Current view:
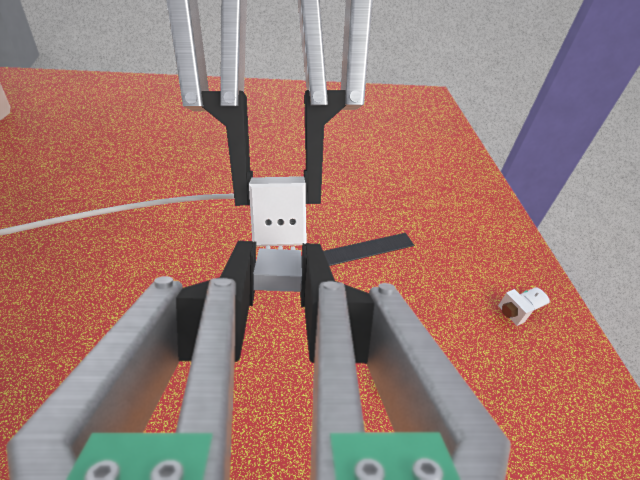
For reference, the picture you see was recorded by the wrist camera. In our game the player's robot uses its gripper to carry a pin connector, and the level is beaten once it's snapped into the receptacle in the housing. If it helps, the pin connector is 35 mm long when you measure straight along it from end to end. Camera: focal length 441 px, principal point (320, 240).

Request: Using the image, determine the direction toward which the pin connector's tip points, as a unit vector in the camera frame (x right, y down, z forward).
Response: [-0.05, -0.32, 0.95]

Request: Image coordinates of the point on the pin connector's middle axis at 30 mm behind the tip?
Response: (278, 276)

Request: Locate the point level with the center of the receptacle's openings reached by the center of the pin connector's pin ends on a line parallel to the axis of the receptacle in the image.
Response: (280, 242)

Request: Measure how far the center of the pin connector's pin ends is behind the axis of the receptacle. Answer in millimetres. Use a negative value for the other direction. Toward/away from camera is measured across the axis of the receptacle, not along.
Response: +9

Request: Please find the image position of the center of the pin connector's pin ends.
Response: (280, 248)

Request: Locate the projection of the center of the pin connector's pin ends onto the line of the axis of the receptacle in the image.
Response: (280, 227)

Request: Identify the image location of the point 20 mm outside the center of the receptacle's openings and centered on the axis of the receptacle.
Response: (279, 237)

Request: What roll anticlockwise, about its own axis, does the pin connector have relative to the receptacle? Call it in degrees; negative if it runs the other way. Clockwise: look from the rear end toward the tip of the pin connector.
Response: -4

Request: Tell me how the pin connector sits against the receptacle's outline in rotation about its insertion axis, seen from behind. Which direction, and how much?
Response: Clockwise, 4 degrees

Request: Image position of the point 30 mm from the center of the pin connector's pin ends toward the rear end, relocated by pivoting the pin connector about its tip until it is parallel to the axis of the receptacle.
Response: (279, 276)

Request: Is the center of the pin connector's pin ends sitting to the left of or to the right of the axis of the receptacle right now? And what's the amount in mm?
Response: Right, 1 mm

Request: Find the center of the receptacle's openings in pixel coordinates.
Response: (280, 222)

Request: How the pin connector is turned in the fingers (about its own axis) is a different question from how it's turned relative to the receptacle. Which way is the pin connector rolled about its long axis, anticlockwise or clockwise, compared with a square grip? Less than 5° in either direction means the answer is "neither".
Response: neither
